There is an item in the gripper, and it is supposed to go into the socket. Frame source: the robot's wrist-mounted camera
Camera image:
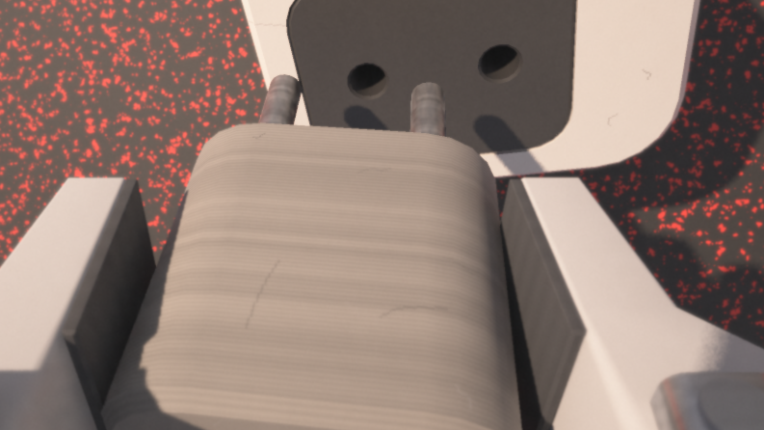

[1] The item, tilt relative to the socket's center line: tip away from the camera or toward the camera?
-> toward
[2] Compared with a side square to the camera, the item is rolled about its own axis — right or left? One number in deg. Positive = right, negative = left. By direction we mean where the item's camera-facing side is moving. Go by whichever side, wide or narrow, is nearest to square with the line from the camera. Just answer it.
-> -5
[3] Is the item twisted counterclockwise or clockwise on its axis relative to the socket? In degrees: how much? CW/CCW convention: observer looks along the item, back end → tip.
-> clockwise, 11 degrees
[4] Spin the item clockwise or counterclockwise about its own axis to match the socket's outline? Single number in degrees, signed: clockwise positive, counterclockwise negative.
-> -11
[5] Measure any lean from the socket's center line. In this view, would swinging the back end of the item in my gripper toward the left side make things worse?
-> Yes
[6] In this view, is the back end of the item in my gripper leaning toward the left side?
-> Yes
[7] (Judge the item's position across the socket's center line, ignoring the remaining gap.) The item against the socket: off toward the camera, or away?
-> toward the camera
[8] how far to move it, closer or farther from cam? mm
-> farther, 2.5 mm
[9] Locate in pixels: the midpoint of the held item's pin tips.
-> [356, 89]
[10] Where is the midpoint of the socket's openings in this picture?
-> [432, 73]
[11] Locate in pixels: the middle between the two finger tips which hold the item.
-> [323, 263]
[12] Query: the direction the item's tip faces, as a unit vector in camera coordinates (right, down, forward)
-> [0.12, -0.70, 0.70]
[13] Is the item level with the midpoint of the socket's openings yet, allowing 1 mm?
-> no
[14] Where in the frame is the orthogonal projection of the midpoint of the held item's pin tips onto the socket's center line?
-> [435, 104]
